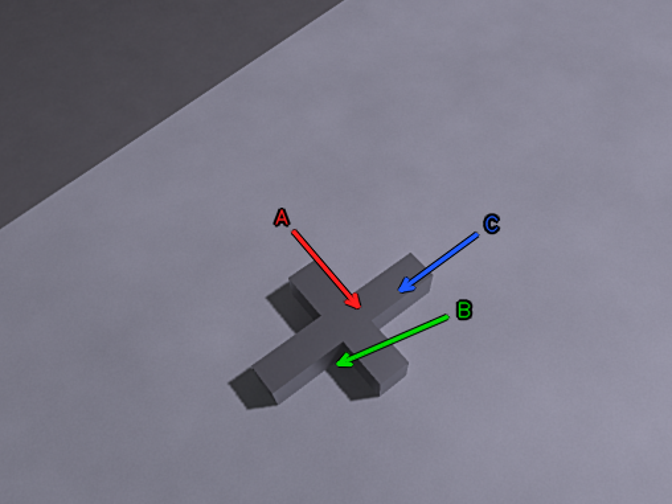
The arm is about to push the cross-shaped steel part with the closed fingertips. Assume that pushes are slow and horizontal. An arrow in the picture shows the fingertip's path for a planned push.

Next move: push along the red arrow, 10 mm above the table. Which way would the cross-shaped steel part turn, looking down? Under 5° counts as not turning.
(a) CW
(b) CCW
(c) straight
a
